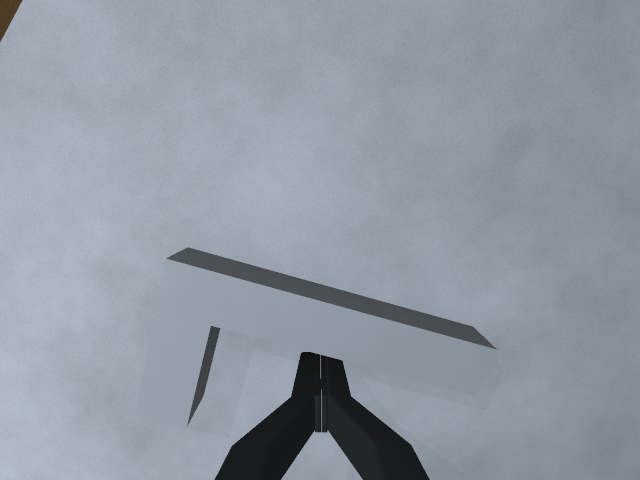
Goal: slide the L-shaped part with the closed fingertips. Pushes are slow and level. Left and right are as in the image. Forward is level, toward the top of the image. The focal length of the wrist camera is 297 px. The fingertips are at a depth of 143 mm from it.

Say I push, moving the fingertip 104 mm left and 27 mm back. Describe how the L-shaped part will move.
It slides, and turns clockwise by about 15° (seen from above).

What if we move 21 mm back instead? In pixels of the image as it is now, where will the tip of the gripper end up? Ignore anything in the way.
(320, 405)

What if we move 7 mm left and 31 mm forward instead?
(306, 307)
